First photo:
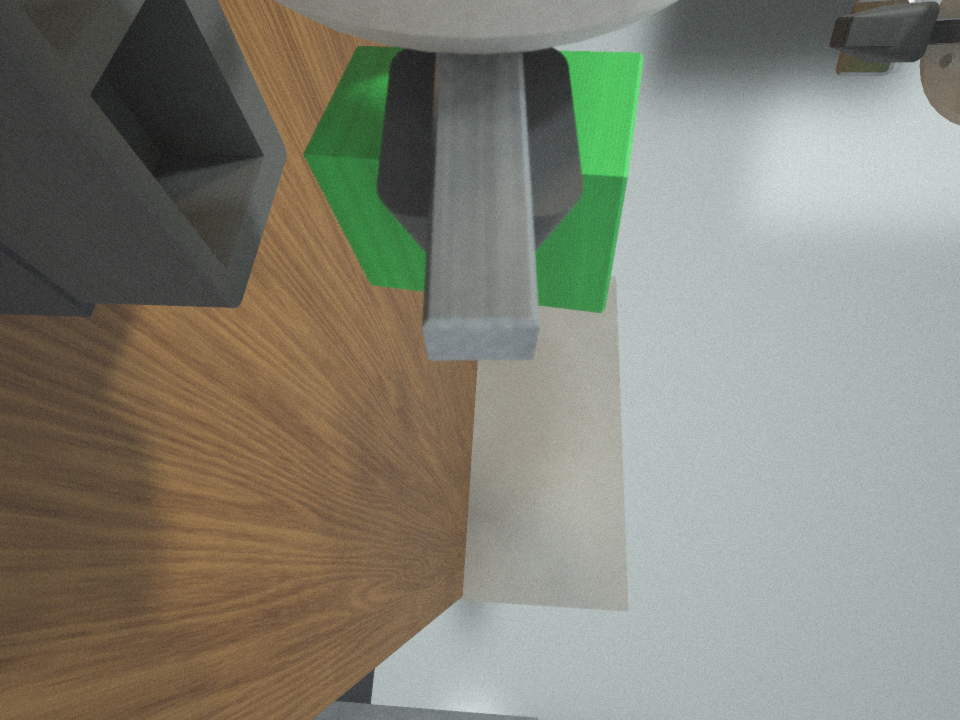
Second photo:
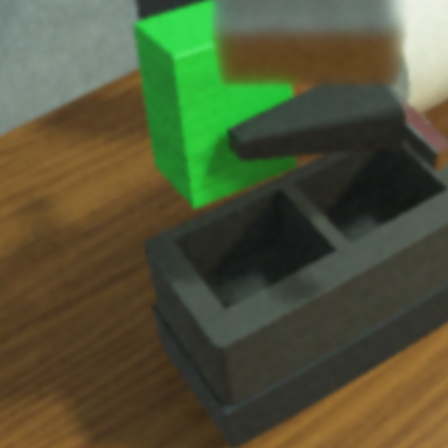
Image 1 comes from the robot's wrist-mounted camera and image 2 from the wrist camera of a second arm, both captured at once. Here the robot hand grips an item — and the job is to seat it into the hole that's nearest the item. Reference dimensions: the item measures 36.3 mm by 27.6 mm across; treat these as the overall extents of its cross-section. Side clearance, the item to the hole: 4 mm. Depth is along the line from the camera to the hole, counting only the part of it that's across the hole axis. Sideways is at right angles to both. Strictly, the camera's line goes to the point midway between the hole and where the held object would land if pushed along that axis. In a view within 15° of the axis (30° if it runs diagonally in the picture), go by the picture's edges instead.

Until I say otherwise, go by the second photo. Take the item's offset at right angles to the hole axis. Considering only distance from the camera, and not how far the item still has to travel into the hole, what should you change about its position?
Move it closer to the camera

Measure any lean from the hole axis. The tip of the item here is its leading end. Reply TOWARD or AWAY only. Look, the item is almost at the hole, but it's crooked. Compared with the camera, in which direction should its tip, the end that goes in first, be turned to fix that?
AWAY

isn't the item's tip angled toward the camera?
yes

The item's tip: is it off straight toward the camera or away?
Toward, by 10°.

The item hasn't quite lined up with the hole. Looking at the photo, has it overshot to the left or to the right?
It has overshot to the left.

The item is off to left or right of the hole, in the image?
Left
